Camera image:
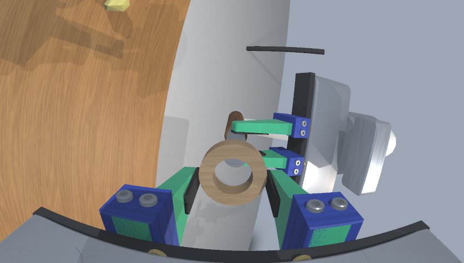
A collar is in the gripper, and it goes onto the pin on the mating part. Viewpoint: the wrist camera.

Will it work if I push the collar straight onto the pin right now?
Yes. It's lined up and straight, so guide it straight on.
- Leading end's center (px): [233, 169]
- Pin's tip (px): [235, 156]
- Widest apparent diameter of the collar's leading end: 63 px
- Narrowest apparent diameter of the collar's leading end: 57 px
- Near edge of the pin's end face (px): [235, 144]
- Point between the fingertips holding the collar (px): [232, 176]
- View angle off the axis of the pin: 20.5°
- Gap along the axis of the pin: 19 mm
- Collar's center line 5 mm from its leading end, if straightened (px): [233, 173]
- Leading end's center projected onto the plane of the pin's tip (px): [233, 157]
